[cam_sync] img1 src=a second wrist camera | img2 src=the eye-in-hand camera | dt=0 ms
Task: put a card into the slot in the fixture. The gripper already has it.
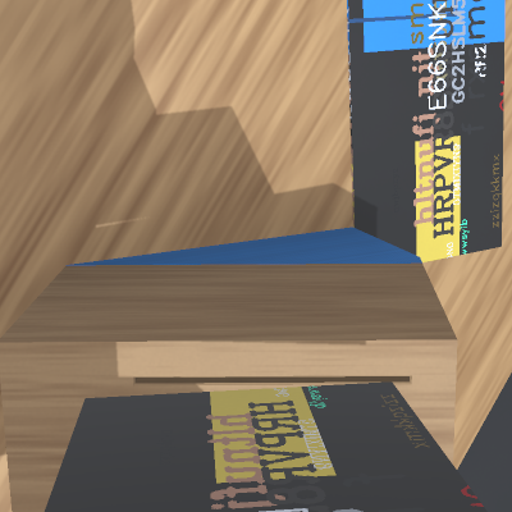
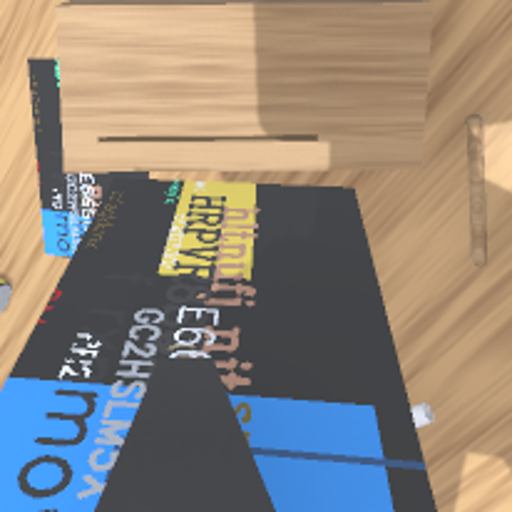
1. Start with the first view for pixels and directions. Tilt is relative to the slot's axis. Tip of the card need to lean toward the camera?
Yes

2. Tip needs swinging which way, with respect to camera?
Toward the camera.

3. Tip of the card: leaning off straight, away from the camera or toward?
Away

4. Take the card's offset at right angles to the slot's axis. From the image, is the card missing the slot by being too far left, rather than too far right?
Yes

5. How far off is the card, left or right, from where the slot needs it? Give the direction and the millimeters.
5.4 mm left

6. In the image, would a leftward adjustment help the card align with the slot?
No

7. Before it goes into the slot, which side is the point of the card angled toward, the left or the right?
It's angled toward the left.

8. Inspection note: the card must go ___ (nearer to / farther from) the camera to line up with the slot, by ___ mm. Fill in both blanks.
Farther from, 5.1 mm
